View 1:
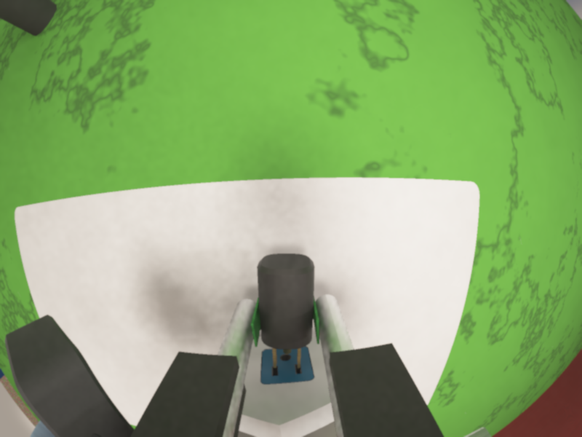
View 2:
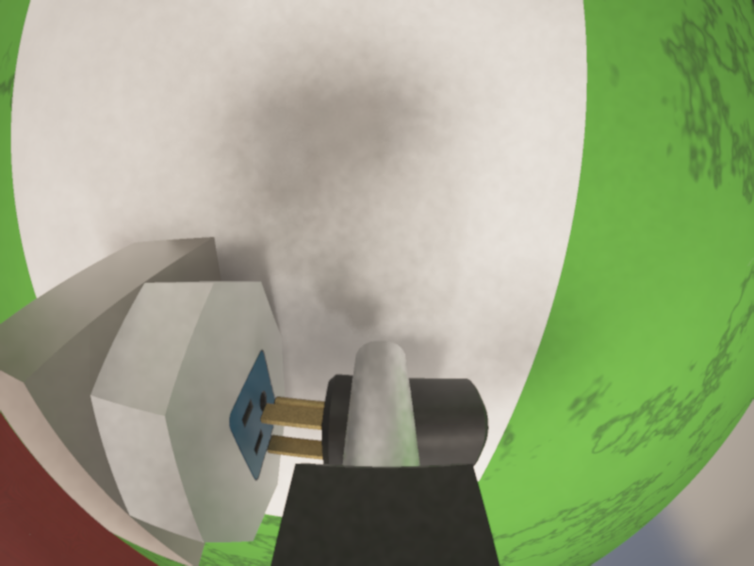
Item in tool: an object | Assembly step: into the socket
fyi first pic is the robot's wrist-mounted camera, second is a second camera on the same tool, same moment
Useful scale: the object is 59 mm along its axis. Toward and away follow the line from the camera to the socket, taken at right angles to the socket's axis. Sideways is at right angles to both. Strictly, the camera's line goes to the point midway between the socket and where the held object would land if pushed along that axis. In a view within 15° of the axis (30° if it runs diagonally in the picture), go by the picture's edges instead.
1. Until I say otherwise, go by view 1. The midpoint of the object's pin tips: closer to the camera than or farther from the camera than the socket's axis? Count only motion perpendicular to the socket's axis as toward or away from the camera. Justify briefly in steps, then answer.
View 1: leading end at (287, 358), socket at (286, 363)
View 2: leading end at (270, 416), socket at (258, 415)
Let g be the gap along the axis, d the offset away from view 1's camera, and s the offset to the right in view 1
s ≈ 0.9 mm
In view 1 it looks 3.0 mm out along the axis: 0.73 g + 0.69 d = 3.0
In view 2 it looks 0.0 mm across the axis (down is positive): -0.77 d + 0.64 s = 0.0
Solving: g = 3.4 mm, d = 0.7 mm
So: farther

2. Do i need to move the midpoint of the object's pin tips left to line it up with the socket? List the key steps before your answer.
Leading end at (287, 358), socket at (286, 363)
Gap along the axis ≈ 3.5 mm
Pushed straight in, it lands at (287, 362)
Its miss has a component of 1.6 px right
Scale that way ≈ 1.78 px/mm
Offset = 1.6 / 1.78 = 0.9 mm
So: yes

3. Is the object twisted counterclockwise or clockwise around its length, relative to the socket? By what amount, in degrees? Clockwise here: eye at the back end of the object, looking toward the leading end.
clockwise, 4°

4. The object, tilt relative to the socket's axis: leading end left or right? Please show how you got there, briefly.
Leading end at (287, 358)
50 mm back along its center line: (286, 278)
If it were straight, that would be at (279, 279)
The difference has a component of 7.0 px right
At about 2.13 px/mm, that's 7.0 / 2.13 = 3.3 mm
Its back end leans asin(3.3 / 50) = 4° that way, so its leading end points left
So: left
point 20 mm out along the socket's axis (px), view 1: (283, 337)
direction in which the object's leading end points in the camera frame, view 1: [0.00, 0.99, 0.16]
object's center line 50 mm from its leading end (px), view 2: (443, 426)
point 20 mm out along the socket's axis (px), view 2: (326, 420)
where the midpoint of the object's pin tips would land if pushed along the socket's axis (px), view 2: (259, 415)
